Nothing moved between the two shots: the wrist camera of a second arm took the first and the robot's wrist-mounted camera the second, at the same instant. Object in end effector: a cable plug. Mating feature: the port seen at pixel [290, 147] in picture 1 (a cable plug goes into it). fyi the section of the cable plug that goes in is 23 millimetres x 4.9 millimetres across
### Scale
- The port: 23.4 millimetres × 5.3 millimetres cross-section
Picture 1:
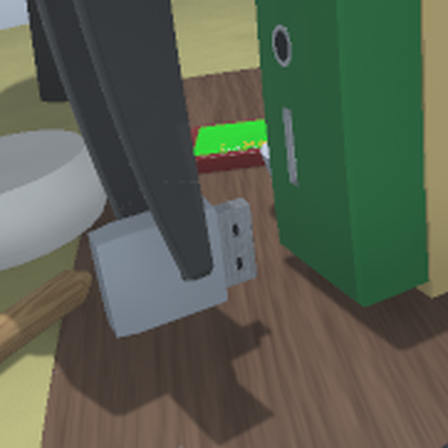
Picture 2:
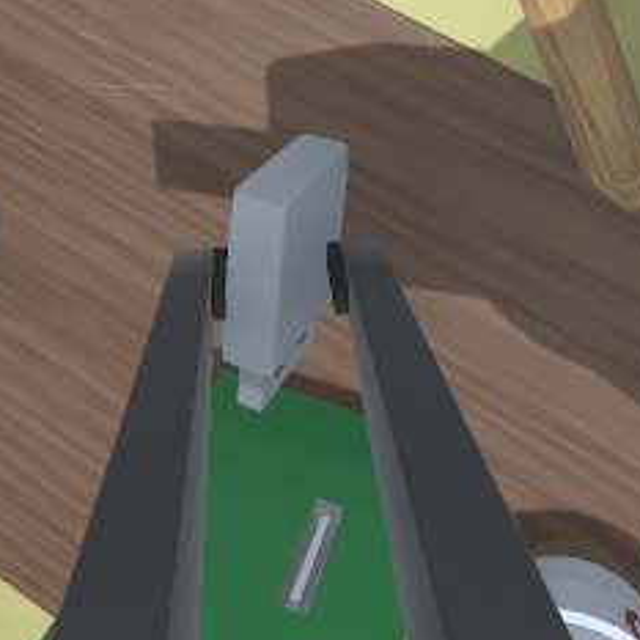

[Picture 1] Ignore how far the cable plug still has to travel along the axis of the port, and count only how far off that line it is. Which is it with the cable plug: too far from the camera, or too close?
Too close to the camera, 7 mm.
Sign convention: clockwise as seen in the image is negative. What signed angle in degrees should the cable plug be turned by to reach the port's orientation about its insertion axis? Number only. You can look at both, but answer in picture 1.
5.7
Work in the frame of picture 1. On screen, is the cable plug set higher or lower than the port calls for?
lower
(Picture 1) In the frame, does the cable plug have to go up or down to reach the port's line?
It has to go up in the frame.
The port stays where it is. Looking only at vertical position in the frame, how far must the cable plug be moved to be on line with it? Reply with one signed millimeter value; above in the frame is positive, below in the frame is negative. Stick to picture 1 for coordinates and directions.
+21 mm
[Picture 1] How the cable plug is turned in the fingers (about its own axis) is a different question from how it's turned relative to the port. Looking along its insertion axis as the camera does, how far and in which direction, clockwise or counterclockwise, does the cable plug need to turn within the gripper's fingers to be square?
It needs to turn 27.7° counterclockwise in the fingers.
